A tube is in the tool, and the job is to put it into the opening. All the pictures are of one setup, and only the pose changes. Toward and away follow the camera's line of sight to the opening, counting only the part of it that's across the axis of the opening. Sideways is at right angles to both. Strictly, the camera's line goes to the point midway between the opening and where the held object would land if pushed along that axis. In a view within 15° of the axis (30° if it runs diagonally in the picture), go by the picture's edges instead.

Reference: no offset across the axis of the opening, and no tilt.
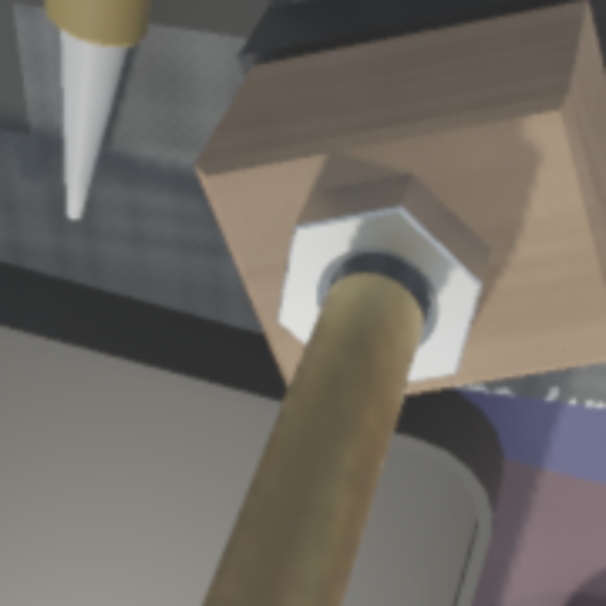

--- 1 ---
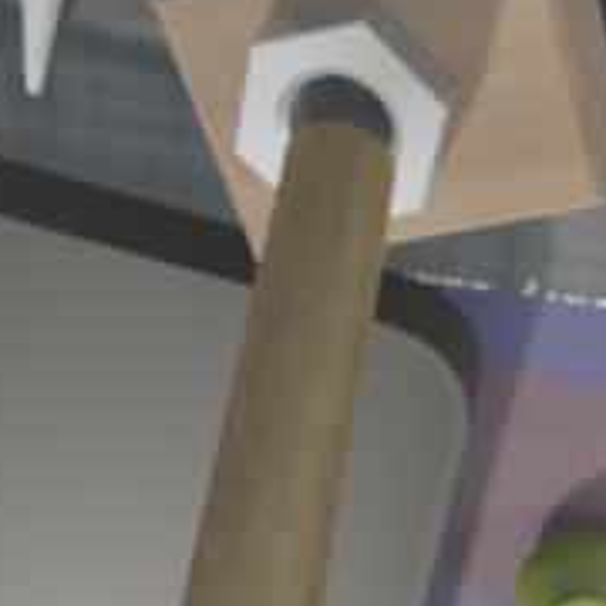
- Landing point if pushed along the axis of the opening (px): (361, 121)

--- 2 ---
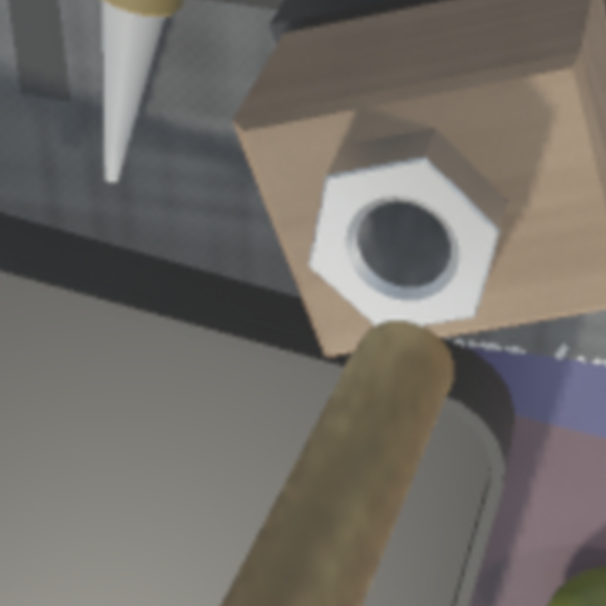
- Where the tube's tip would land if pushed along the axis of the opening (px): (430, 279)

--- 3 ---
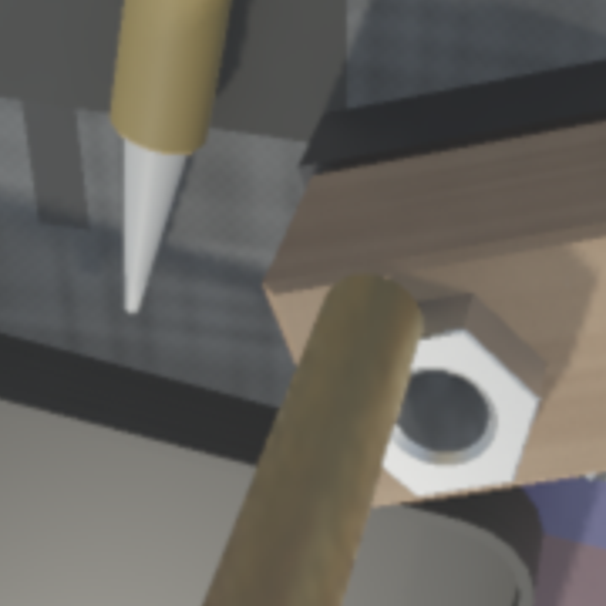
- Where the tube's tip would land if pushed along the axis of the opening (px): (373, 315)

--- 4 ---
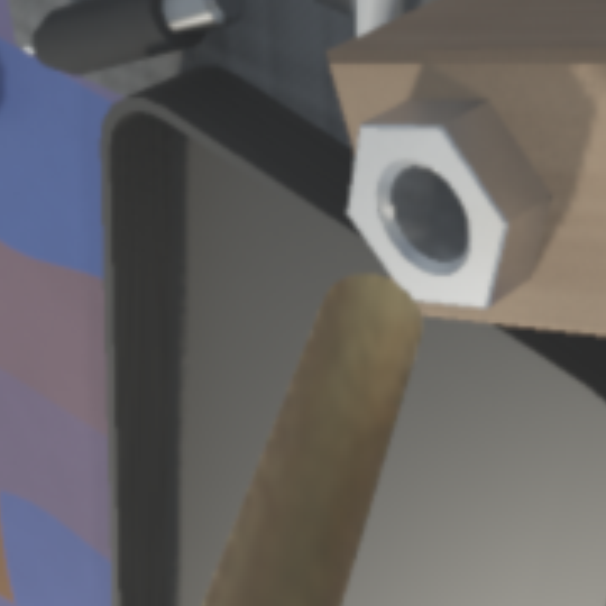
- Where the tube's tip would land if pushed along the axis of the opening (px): (441, 274)

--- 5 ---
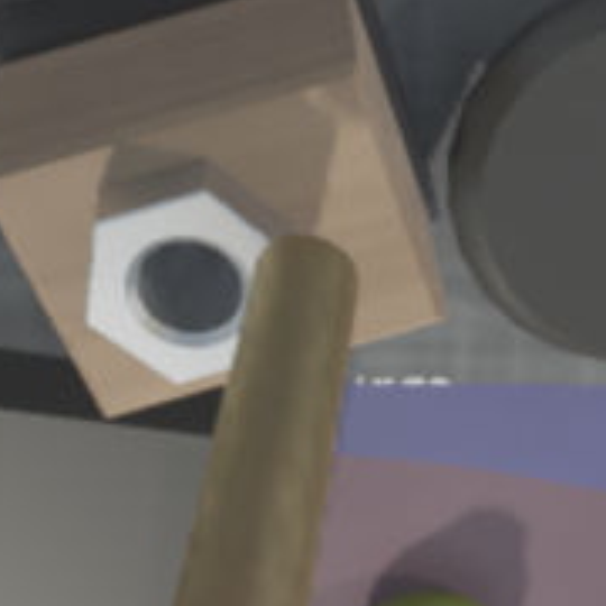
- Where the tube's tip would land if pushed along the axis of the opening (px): (305, 261)
